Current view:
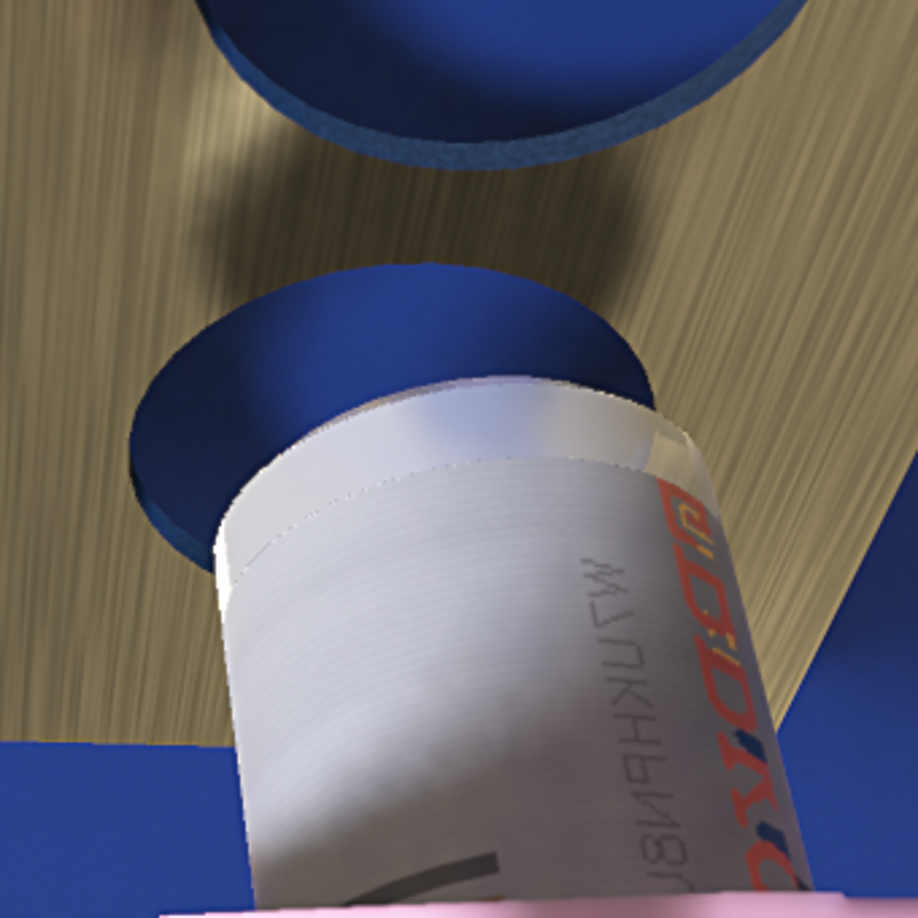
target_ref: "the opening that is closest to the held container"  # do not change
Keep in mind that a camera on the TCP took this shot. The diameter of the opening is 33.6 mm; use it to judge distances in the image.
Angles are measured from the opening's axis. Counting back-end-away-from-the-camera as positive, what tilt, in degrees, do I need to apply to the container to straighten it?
-6 degrees
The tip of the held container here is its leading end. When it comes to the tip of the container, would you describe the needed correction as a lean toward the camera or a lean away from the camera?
Away
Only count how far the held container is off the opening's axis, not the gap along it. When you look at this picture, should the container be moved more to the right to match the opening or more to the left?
left
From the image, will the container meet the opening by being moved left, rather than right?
Yes
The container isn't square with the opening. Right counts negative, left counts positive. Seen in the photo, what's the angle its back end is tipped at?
-3°
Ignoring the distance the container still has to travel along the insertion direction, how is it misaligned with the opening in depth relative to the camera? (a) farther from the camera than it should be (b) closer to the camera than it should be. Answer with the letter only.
b
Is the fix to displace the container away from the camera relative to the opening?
Yes
